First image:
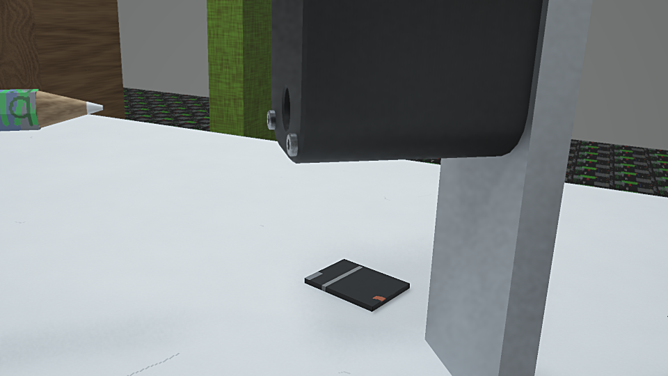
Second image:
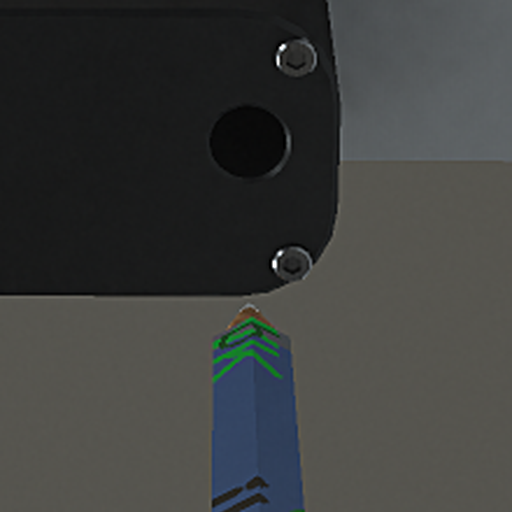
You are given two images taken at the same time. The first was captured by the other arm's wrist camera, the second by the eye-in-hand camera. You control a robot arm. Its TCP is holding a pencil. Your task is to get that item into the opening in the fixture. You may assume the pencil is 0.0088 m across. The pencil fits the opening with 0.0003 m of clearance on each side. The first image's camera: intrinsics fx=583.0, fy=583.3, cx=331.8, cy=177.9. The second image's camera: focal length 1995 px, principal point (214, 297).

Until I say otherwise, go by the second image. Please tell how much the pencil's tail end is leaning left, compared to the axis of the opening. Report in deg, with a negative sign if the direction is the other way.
-1
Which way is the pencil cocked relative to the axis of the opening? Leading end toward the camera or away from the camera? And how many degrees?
away, 3 degrees
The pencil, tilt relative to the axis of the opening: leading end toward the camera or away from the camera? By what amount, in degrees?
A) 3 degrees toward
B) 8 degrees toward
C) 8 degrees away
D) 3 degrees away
D
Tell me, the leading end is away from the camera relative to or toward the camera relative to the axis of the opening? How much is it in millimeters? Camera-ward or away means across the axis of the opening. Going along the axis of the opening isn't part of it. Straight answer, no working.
away, 2.6 mm
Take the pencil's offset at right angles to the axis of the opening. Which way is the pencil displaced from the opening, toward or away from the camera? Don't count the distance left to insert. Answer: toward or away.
away
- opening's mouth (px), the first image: (285, 108)
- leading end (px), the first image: (102, 107)
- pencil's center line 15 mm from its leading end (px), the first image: (23, 109)
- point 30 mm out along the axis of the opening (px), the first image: (144, 109)
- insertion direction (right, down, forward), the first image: [0.97, -0.04, 0.26]
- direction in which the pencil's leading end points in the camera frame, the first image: [0.95, -0.06, 0.30]
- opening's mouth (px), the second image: (248, 144)
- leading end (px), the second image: (249, 307)
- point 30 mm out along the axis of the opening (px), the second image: (249, 249)
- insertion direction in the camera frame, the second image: [0.01, -0.45, 0.89]
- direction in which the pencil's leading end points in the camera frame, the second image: [0.00, -0.40, 0.91]
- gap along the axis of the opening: 38.4 mm
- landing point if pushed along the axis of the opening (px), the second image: (247, 164)
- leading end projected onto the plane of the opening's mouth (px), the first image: (283, 105)
